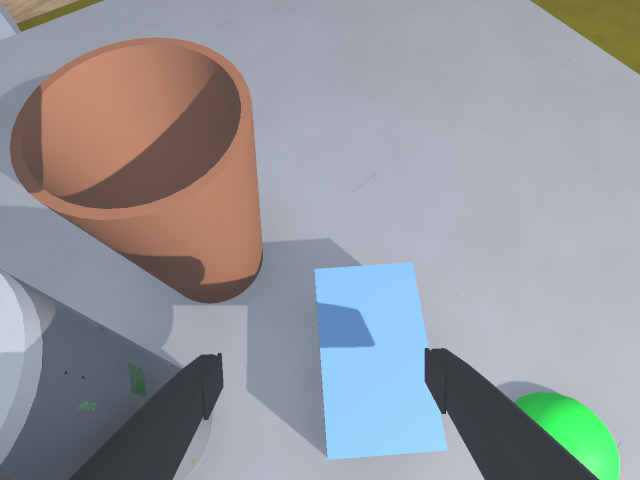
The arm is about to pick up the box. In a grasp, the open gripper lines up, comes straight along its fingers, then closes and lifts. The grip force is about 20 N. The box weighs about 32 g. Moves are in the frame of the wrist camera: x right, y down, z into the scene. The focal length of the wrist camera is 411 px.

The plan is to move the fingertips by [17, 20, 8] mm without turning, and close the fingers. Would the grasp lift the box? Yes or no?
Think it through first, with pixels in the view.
Open fingertips: [276, 420] and [466, 415]
Their height above the table: 50 mm
Way in: clear.
Between the pads: nothing. They close 6 mm short of it.
Answer: No

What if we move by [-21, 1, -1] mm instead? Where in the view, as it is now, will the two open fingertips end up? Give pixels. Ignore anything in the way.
[156, 374] and [359, 369]

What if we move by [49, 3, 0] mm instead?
[371, 379] and [573, 373]

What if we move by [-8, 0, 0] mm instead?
[197, 369] and [398, 364]

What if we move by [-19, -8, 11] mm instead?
[176, 338] and [362, 333]

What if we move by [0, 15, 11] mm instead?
[230, 402] and [416, 397]

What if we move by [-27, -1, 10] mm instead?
[153, 356] and [341, 351]

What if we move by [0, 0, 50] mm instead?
[249, 334] and [396, 330]
